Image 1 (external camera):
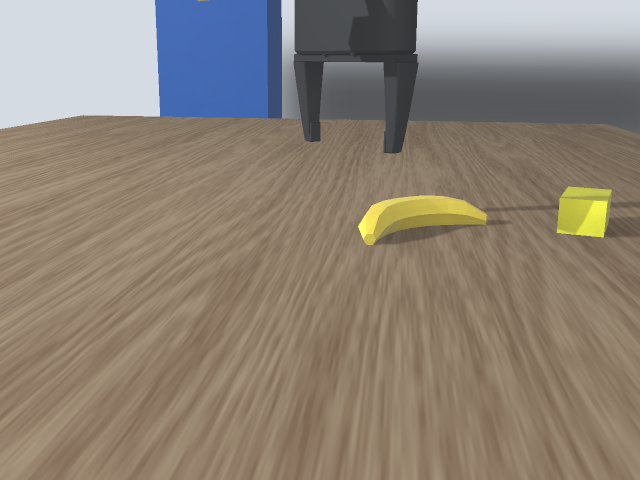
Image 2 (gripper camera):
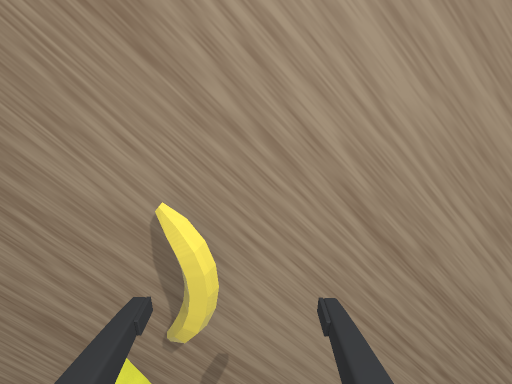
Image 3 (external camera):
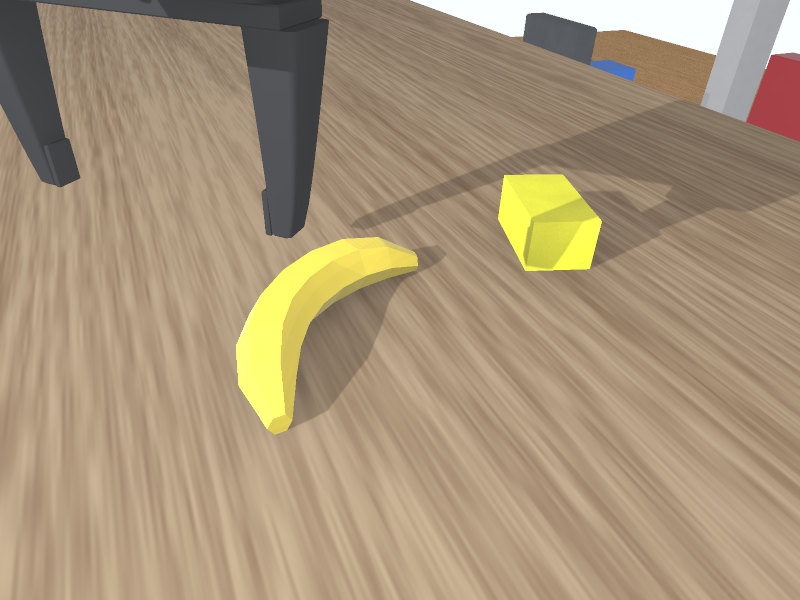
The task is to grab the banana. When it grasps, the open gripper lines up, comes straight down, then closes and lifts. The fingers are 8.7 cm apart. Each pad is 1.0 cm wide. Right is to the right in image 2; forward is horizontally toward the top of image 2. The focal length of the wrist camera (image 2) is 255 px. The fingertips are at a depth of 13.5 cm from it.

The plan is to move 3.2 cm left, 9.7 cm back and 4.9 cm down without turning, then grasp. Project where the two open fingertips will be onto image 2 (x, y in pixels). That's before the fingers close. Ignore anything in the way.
(153, 348) and (256, 349)

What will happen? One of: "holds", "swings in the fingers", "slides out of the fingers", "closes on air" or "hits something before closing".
closes on air

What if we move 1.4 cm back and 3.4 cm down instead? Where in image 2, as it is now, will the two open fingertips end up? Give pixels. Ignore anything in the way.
(174, 281) and (304, 282)

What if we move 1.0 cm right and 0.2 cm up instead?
(170, 305) and (337, 306)
